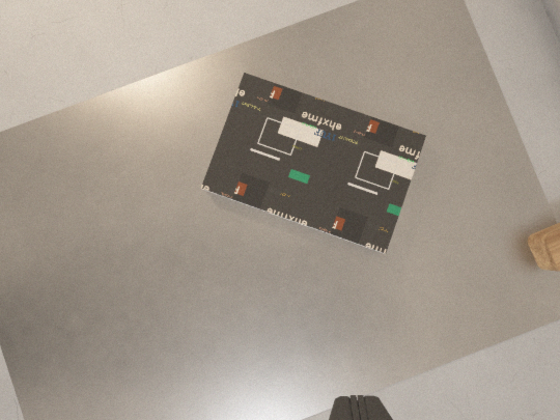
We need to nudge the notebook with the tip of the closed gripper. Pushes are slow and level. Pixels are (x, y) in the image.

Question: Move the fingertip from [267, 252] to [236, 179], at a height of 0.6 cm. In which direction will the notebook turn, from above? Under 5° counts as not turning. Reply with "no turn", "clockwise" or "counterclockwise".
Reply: clockwise
